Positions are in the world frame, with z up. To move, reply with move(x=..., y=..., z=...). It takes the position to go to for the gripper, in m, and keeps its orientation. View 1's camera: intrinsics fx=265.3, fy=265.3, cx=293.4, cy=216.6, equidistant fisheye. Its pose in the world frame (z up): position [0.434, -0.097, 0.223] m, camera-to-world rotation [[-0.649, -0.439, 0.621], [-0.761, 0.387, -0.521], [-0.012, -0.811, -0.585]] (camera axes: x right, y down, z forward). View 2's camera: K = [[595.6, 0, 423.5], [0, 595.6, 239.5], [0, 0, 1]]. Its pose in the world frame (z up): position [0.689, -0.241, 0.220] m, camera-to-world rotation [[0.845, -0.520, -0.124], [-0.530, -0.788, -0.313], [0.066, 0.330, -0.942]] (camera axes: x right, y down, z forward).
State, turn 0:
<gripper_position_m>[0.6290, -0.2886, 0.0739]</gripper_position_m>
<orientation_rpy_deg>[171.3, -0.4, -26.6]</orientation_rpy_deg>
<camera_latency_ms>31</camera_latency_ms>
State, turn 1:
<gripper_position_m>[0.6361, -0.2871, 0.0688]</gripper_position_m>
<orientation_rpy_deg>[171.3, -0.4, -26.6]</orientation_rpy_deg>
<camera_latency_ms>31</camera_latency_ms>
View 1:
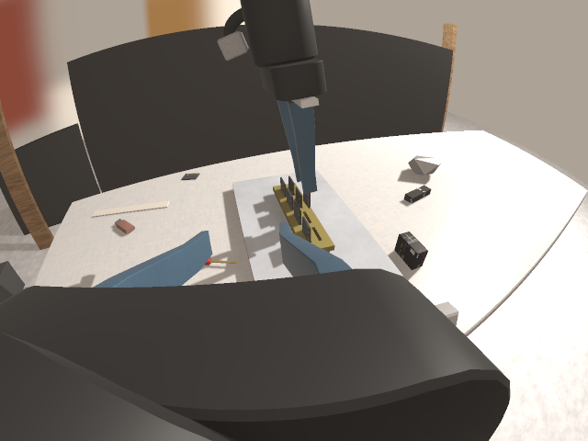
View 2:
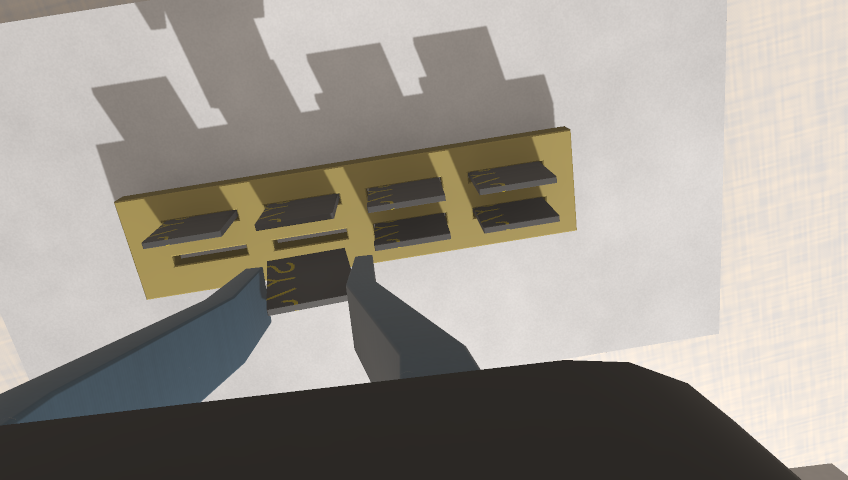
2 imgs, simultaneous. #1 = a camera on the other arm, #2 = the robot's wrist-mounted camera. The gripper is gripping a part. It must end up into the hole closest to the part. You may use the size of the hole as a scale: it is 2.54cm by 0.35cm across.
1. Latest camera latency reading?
31 ms
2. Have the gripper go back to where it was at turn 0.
move(x=0.6290, y=-0.2886, z=0.0739)
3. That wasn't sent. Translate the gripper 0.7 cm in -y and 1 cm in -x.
move(x=0.6261, y=-0.2941, z=0.0688)
